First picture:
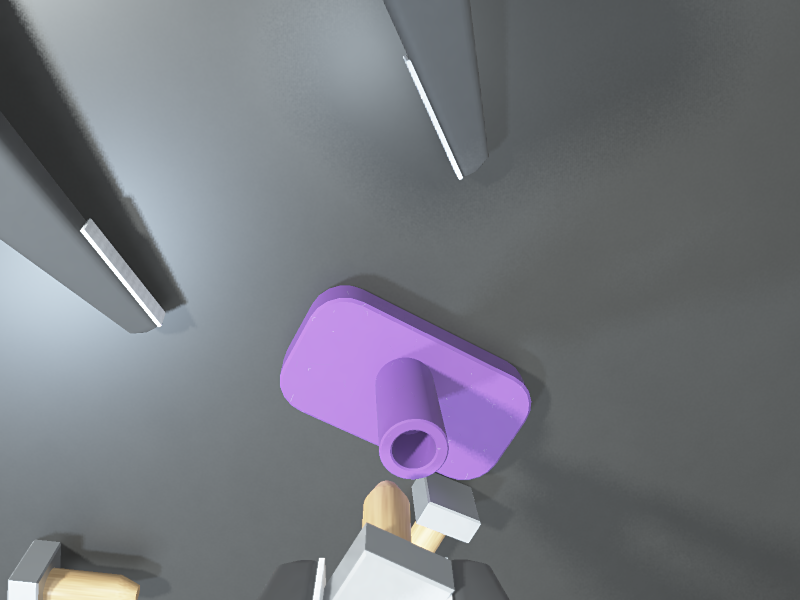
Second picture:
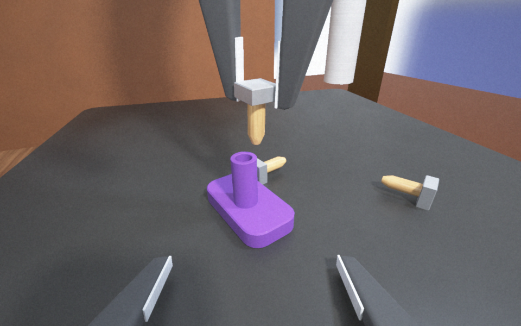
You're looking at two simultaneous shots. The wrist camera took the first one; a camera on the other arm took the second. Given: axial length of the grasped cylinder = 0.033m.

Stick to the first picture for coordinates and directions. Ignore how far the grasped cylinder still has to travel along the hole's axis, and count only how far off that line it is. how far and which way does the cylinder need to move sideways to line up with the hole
6.8 mm right
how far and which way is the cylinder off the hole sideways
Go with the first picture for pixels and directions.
6.8 mm left
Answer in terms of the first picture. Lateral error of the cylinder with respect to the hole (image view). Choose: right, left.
Left
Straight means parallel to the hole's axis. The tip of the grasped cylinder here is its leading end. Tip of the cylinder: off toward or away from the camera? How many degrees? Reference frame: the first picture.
Away, 1.5°
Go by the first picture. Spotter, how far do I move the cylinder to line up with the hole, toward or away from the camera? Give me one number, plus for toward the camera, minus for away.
+3.2 mm
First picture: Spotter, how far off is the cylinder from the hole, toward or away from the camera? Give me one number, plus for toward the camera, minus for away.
-3.2 mm
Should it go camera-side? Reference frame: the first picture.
Yes.
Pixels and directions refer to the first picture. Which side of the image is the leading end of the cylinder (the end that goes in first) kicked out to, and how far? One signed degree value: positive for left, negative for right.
-2.8°
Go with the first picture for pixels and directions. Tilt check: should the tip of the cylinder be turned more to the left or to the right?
left
